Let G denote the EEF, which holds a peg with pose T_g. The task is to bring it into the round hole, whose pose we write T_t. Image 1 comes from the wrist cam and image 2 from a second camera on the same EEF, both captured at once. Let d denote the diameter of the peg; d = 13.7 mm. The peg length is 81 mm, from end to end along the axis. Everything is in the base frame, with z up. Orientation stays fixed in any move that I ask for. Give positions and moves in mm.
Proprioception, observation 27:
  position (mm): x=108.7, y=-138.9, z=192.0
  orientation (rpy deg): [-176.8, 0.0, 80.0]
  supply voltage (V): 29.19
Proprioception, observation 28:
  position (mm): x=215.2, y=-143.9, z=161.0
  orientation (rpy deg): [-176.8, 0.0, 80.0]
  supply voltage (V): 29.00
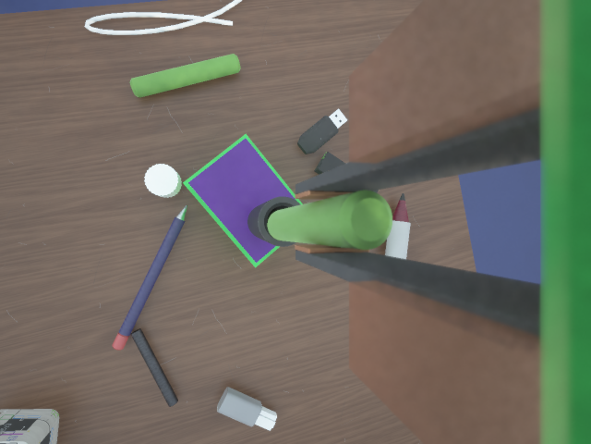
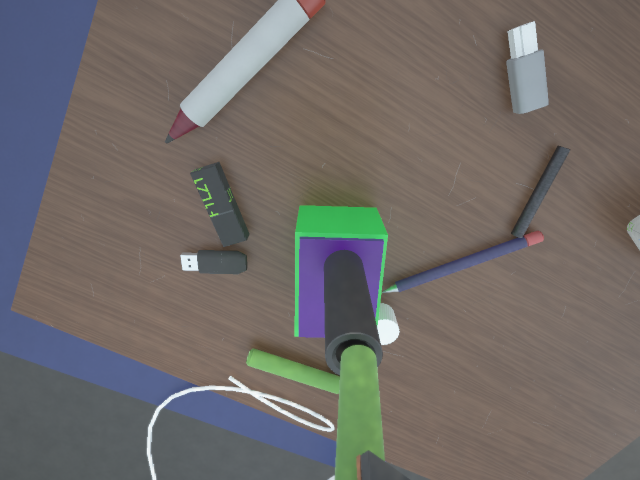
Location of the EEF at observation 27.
x=108.7, y=-138.9, z=192.0
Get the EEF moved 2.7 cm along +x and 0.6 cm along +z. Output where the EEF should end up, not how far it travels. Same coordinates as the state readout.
x=242.2, y=-143.9, z=167.0
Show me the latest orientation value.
[-176.8, 0.0, 80.0]
